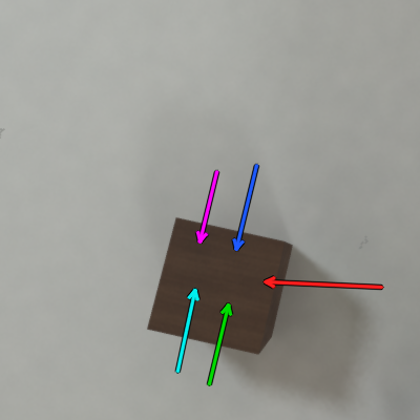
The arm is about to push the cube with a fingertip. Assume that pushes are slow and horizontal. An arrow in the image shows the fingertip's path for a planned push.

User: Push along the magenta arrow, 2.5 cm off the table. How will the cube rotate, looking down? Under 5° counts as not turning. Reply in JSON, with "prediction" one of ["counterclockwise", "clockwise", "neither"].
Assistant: {"prediction": "counterclockwise"}
